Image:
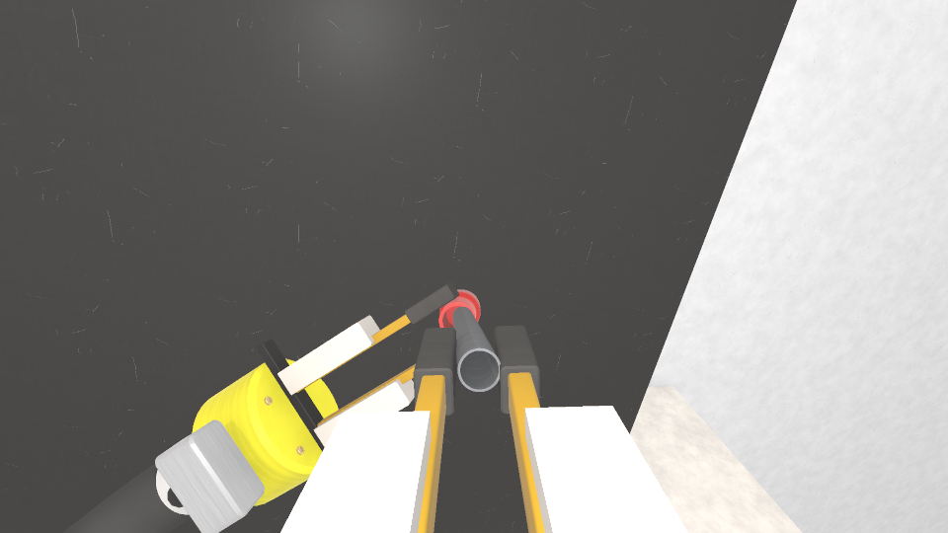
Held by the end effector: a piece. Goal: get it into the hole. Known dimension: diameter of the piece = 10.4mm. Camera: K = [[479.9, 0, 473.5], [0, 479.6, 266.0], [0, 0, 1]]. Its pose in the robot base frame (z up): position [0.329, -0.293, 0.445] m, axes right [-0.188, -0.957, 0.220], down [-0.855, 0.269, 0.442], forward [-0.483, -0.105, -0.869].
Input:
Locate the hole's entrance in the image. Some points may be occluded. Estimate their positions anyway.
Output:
[457, 320]
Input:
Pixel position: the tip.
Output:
[462, 316]
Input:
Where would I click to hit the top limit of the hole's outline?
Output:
[457, 305]
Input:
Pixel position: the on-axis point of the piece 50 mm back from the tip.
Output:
[466, 327]
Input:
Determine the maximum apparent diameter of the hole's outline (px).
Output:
30 px
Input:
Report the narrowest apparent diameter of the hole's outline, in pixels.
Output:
29 px
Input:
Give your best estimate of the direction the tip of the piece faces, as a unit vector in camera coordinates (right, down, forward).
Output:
[-0.05, 0.01, 1.00]
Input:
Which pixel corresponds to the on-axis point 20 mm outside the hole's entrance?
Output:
[455, 326]
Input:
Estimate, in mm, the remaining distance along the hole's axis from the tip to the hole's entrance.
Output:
Unclear from nearly end-on: probably 0 to 22 mm. A look from the side would settle it.
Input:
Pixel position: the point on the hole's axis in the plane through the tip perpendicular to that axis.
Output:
[457, 320]
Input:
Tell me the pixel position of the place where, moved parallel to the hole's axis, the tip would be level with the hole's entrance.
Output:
[462, 316]
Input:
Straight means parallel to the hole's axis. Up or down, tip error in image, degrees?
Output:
Down 2°
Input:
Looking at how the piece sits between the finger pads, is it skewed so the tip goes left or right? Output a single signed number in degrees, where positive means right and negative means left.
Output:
-3
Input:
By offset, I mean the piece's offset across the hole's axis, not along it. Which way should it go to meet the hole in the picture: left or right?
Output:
Left
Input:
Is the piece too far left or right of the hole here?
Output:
right
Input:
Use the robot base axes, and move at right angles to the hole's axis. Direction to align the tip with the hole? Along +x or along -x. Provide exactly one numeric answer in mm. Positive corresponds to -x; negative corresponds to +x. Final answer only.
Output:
1
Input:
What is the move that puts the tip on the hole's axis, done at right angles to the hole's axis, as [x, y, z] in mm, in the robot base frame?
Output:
[-1.4, 3.3, 0.3]
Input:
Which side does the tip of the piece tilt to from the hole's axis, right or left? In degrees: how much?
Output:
Left, 4°
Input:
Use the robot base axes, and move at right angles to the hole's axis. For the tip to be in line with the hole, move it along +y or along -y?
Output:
+y
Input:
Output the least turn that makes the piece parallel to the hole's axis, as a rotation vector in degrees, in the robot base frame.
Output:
[-3, -1, 2]
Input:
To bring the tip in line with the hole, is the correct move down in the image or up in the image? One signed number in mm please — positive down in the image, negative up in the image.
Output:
2
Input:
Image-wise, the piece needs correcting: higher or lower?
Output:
Lower
